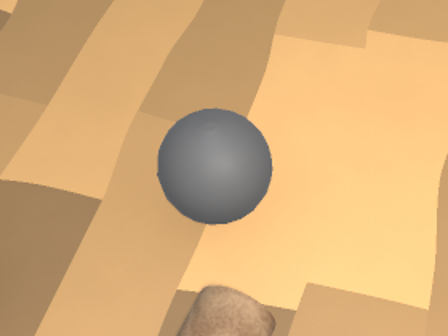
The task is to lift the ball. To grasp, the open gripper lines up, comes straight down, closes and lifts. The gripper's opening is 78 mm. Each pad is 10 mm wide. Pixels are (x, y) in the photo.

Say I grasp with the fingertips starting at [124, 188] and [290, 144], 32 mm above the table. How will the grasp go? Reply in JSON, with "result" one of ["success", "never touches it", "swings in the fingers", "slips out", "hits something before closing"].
{"result": "success"}
